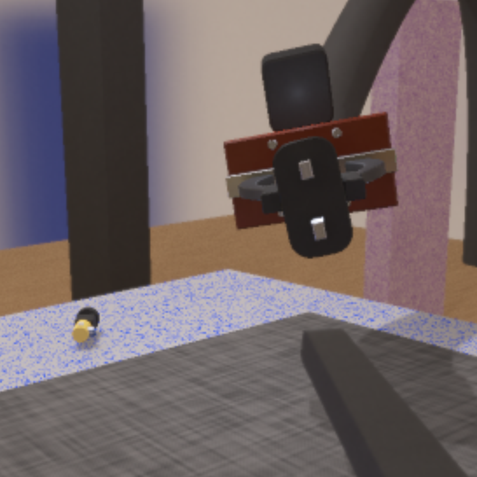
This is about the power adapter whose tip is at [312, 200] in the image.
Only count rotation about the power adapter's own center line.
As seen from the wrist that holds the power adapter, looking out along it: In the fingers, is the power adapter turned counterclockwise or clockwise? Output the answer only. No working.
clockwise
